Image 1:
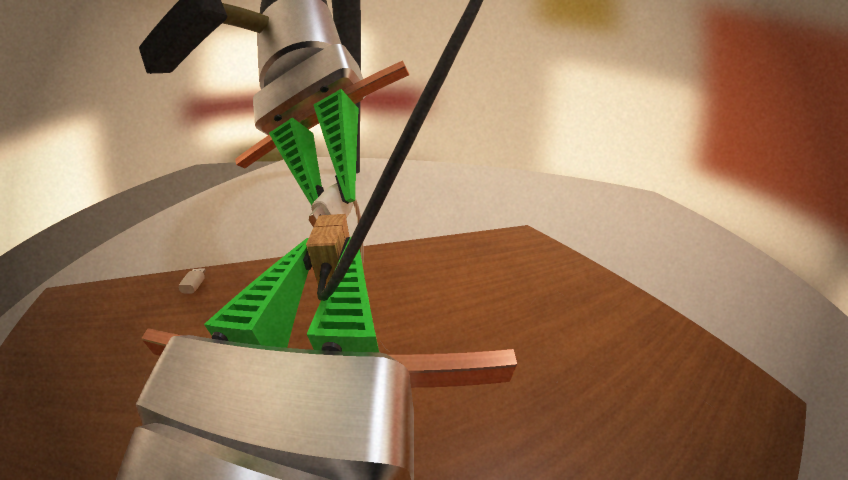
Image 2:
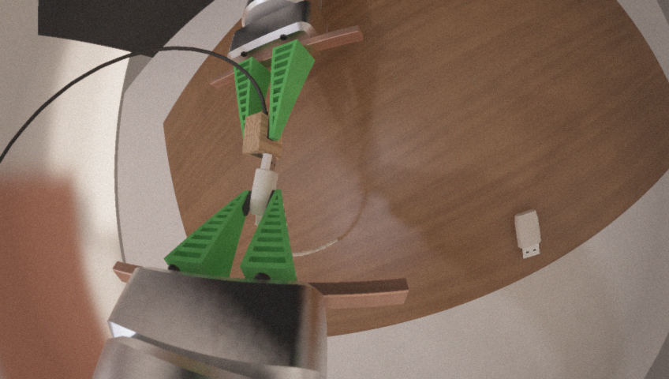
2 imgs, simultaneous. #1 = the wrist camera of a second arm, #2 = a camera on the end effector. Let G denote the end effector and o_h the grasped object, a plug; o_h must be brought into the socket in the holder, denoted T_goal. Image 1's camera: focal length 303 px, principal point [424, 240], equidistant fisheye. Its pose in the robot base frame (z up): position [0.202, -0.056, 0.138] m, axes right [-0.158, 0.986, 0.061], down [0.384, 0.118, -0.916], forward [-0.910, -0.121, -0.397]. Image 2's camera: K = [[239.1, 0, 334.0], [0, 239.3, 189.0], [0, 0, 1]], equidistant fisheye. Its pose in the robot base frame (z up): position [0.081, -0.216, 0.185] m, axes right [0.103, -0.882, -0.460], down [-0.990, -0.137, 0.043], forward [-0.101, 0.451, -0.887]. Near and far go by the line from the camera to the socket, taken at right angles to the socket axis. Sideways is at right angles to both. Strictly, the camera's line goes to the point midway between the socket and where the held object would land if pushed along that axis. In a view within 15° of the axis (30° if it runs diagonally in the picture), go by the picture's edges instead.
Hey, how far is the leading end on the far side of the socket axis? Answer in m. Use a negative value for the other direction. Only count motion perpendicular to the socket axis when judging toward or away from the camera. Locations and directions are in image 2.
-0.0085

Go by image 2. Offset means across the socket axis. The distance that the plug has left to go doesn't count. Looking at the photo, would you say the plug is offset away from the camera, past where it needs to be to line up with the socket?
No

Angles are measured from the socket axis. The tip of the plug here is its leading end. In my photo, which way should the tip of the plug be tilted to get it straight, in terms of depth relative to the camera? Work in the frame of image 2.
Away from the camera

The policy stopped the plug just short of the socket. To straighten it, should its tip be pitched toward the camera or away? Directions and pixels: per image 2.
Its tip should be pitched away from the camera.

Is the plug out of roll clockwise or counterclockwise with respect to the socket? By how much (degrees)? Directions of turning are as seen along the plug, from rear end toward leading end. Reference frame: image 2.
Clockwise, 23°

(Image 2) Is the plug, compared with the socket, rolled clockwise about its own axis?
Yes

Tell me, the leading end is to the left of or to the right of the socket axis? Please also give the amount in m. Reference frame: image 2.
Right, 0.0050 m

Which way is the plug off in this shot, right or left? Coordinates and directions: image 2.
It's off to the right.
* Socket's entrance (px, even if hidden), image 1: [336, 234]
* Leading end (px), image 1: [317, 227]
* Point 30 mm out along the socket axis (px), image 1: [346, 205]
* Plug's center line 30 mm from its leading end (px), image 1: [339, 199]
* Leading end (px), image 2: [270, 155]
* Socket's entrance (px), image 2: [262, 156]
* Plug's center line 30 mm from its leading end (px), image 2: [261, 208]
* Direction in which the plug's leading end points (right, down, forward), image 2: [0.16, -0.98, 0.09]
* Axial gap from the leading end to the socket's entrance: 0.0020 m
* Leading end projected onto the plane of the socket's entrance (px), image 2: [271, 152]
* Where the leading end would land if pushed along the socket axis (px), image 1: [316, 229]
